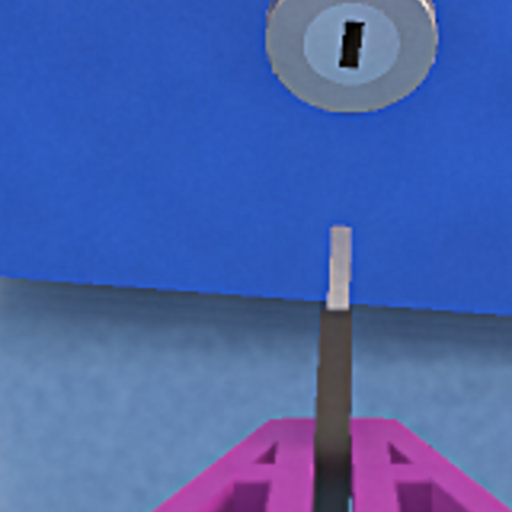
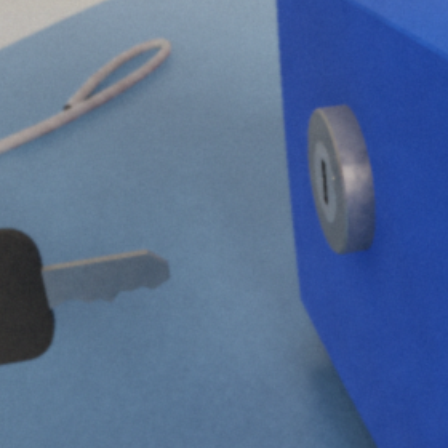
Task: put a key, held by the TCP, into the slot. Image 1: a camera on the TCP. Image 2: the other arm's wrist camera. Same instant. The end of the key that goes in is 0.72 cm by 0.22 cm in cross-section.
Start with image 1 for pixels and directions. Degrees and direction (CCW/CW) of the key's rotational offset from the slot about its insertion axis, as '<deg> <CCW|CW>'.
6 CCW

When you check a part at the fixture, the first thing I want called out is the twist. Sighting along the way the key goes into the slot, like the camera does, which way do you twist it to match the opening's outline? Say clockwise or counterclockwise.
clockwise

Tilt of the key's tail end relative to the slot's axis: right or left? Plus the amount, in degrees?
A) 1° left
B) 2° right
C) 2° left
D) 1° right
C

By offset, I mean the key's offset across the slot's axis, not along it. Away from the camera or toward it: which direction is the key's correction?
Toward the camera.

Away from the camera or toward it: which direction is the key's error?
Away from the camera.

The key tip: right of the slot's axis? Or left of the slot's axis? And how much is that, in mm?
Left, 2 mm
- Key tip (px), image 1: (341, 232)
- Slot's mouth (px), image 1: (351, 44)
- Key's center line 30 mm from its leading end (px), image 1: (334, 426)
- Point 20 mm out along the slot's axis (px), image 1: (353, 131)
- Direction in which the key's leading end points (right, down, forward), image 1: [0.03, -0.59, 0.81]
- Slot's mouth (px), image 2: (325, 182)
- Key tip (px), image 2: (169, 269)
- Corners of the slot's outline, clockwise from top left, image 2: (321, 157), (325, 163), (328, 207), (324, 200)
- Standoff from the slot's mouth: 27 mm
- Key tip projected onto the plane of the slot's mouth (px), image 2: (328, 239)
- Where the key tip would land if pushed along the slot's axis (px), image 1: (340, 106)

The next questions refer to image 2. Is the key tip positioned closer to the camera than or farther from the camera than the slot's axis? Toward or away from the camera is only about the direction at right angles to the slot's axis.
Farther

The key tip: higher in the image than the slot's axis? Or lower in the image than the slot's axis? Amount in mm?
Lower, 9 mm

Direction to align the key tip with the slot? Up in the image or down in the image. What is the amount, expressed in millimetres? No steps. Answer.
Up, 9 mm
